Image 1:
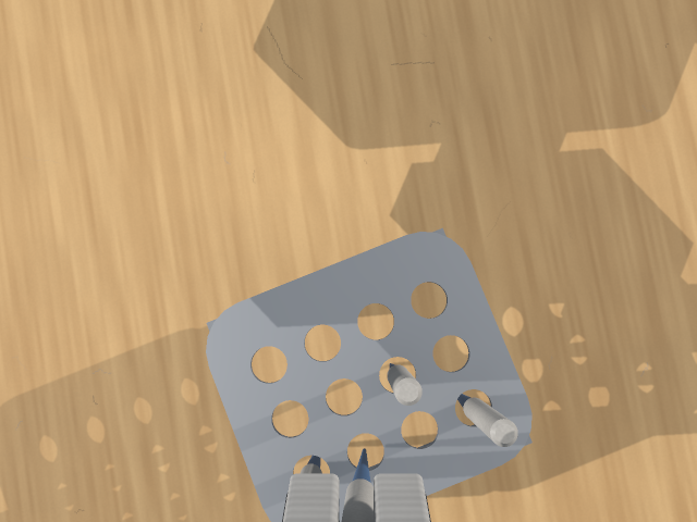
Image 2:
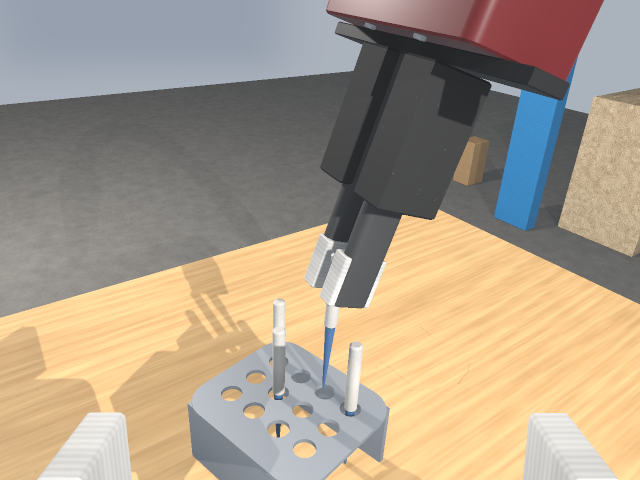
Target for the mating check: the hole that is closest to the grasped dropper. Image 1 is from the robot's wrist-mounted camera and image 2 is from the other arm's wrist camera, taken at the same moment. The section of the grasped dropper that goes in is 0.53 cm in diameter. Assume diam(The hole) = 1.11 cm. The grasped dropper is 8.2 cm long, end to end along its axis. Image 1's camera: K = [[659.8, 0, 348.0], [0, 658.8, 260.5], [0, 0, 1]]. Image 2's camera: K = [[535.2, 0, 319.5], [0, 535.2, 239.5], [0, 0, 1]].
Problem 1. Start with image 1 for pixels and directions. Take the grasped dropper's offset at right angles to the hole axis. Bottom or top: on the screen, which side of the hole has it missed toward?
top
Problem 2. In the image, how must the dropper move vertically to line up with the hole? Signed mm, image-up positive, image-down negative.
-1.4 mm
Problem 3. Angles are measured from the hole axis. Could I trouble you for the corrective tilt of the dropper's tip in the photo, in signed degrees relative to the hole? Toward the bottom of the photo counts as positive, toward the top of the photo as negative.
+2°
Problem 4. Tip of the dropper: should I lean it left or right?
Left.
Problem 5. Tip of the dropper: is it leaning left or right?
Right.
